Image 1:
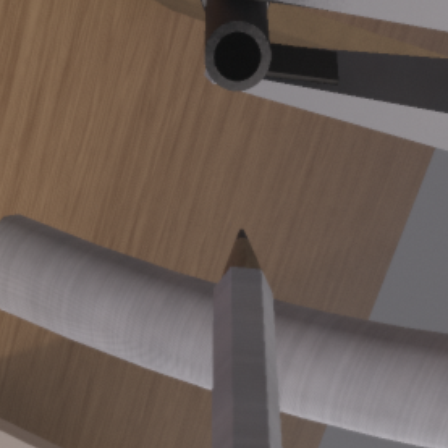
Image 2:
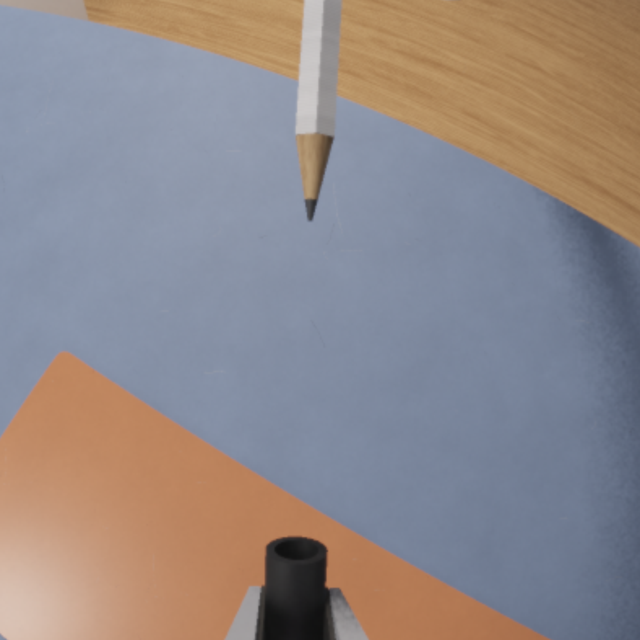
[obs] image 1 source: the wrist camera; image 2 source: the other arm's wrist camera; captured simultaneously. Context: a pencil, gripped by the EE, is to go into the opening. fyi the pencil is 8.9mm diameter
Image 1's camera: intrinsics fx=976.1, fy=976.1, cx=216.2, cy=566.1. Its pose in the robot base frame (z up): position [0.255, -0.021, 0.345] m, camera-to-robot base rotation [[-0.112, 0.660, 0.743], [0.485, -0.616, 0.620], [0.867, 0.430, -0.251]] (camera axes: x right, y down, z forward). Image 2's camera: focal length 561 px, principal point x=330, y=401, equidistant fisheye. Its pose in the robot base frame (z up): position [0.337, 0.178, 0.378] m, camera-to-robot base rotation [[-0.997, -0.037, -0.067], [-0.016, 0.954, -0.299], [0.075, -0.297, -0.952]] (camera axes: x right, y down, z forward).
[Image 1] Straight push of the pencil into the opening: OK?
Yes. It's lined up and straight, so guide it straight in.
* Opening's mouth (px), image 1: x=237, y=57
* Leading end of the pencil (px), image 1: x=241, y=231
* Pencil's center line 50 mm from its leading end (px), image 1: x=246, y=435
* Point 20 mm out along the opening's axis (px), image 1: x=238, y=98
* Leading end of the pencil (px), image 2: x=310, y=220
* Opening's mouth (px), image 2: x=296, y=549
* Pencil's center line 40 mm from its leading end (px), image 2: x=320, y=38
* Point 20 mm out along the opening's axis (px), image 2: x=299, y=464
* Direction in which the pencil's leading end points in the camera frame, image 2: [-0.05, 0.98, 0.20]
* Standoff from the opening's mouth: 70.0 mm
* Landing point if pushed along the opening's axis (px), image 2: x=296, y=549
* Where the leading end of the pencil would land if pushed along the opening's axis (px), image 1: x=237, y=57
